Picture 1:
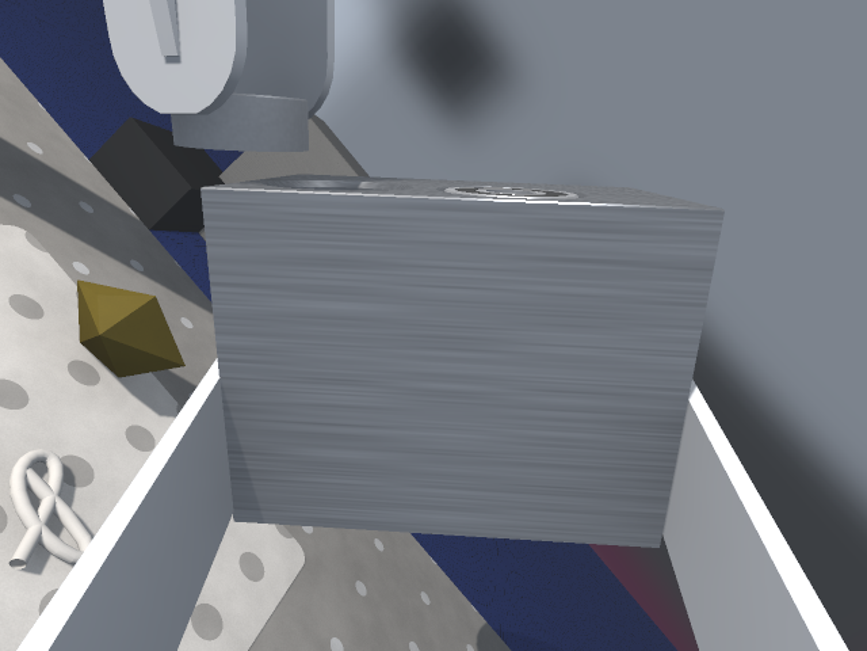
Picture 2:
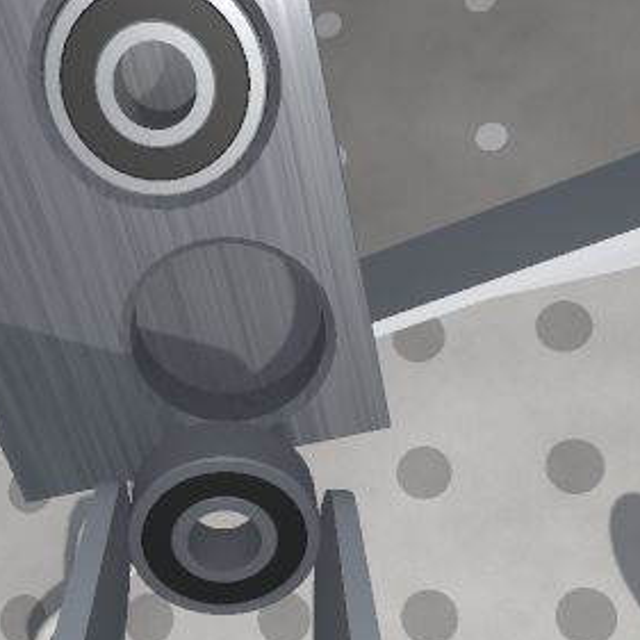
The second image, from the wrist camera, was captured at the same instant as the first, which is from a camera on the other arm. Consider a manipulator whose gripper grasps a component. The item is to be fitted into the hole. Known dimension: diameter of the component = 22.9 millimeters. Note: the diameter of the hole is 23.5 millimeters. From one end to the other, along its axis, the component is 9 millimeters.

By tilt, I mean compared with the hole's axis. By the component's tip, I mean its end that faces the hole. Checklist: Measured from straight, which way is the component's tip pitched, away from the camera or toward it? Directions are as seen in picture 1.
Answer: The tip is pitched 3° away from the camera.
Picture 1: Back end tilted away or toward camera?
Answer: toward
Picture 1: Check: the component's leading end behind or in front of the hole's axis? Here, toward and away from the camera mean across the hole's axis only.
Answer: behind
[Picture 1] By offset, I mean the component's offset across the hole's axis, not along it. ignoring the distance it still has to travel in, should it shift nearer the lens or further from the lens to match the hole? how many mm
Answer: nearer the lens, 10.5 mm
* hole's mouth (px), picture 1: (339, 184)
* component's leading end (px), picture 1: (244, 147)
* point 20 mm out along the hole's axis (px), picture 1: (336, 57)
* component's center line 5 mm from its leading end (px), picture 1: (242, 117)
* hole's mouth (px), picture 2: (227, 342)
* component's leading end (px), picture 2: (223, 500)
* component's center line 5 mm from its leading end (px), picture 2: (224, 523)
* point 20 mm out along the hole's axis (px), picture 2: (224, 429)
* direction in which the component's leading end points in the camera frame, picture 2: [-0.03, -0.51, 0.86]
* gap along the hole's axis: 5.6 mm
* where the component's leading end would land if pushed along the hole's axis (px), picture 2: (224, 475)
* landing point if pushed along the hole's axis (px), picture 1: (246, 179)
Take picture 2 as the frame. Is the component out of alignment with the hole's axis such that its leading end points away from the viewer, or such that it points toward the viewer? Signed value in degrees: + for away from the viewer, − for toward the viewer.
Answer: 2
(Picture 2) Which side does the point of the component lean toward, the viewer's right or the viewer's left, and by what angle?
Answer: The viewer's left, 2°
